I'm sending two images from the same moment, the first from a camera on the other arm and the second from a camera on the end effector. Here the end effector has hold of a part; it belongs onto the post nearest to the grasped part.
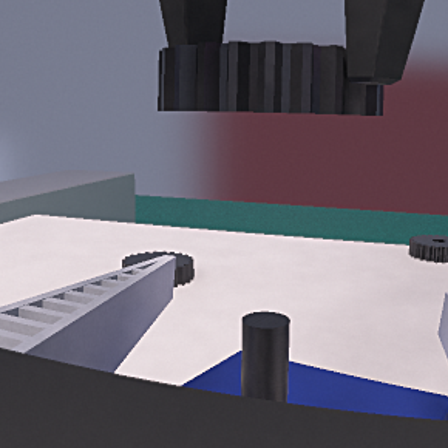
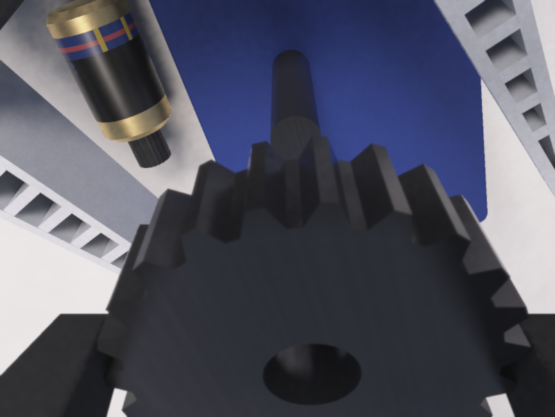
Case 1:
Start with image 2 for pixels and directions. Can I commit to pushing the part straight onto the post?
Yes. It's lined up and straight, so slide it straight on.
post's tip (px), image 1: [265, 319]
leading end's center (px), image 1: [270, 112]
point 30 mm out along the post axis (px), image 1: [268, 184]
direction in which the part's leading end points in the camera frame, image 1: [-0.03, 0.99, 0.16]
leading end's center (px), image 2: [306, 296]
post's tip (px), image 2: [295, 139]
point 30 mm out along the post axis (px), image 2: [301, 227]
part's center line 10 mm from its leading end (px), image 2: [310, 359]
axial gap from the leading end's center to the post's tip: 45 mm
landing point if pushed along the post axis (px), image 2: [295, 140]
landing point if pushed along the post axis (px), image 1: [265, 319]
